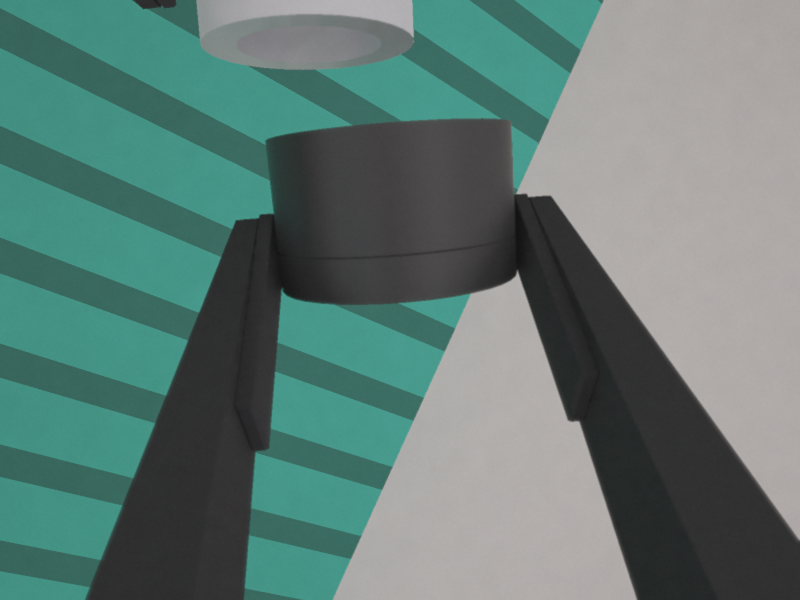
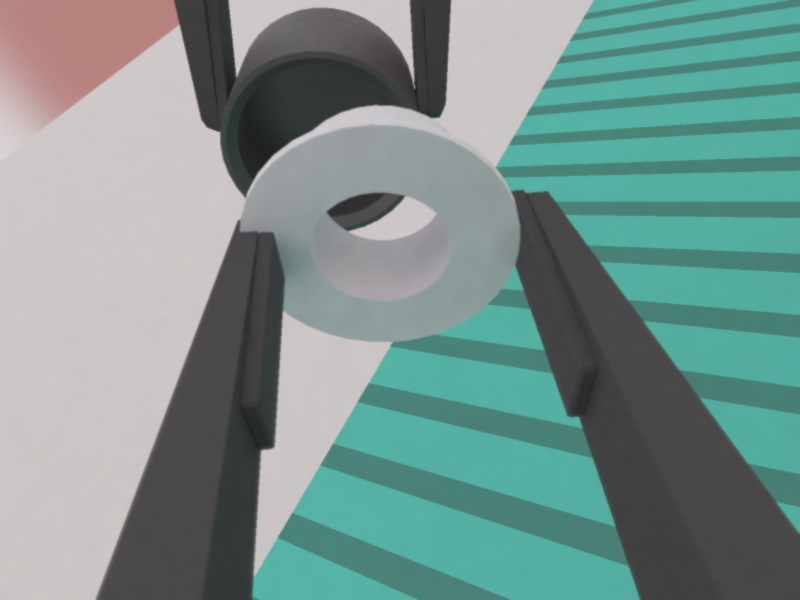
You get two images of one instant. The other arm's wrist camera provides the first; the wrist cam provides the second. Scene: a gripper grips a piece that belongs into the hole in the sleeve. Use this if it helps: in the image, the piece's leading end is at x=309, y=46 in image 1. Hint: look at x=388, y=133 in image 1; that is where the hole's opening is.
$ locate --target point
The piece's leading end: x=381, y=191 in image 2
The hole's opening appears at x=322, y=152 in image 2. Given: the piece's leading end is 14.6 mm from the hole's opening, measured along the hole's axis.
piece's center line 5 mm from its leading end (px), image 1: x=307, y=13
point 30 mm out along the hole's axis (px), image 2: x=313, y=241
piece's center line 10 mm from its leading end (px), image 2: x=381, y=224
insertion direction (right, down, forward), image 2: [-0.04, -0.68, 0.74]
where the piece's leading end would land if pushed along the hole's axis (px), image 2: x=380, y=152
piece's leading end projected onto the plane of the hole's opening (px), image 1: x=318, y=138

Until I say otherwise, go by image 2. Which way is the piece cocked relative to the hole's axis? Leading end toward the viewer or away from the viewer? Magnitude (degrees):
2° toward

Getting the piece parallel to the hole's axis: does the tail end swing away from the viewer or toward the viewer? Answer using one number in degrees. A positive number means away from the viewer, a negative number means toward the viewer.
-2

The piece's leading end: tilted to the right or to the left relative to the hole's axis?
right

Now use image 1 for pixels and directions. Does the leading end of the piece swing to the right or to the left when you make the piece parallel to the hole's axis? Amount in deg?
2° right

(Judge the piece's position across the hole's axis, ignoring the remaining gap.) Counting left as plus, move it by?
-12 mm
